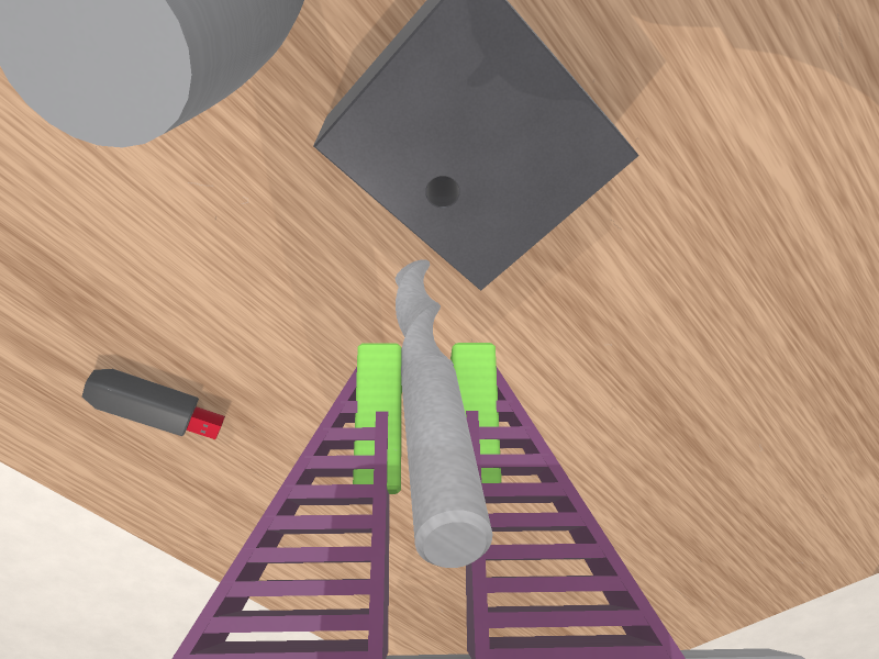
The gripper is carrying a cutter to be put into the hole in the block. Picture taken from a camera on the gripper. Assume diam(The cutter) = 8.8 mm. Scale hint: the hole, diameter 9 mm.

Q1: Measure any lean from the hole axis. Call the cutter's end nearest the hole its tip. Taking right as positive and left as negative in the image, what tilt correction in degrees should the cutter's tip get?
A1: 4.6°
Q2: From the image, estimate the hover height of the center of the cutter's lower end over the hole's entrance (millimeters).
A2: 45 mm
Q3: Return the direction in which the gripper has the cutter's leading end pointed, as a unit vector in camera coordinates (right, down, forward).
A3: [-0.10, -0.47, 0.88]
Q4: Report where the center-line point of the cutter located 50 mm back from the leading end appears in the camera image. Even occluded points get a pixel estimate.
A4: (432, 398)
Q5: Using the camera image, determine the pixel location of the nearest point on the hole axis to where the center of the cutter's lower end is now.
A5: (446, 270)
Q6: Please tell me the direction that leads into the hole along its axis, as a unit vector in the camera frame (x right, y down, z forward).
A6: [-0.02, -0.57, 0.82]
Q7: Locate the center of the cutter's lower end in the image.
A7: (412, 271)
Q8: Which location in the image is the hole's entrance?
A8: (442, 192)
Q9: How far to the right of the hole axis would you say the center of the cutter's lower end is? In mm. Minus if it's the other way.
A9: -8
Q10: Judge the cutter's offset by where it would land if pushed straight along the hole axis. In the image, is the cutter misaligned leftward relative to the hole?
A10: Yes
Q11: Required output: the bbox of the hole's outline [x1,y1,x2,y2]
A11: [426, 176, 458, 207]
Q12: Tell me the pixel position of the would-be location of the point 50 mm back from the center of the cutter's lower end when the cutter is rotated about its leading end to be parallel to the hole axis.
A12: (406, 429)
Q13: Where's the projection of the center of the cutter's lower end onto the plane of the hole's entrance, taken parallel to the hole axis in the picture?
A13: (415, 193)
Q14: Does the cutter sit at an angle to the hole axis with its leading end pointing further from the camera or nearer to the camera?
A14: Further
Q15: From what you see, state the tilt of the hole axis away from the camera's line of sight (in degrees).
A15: 22.3 deg
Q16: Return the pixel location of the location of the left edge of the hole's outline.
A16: (426, 192)
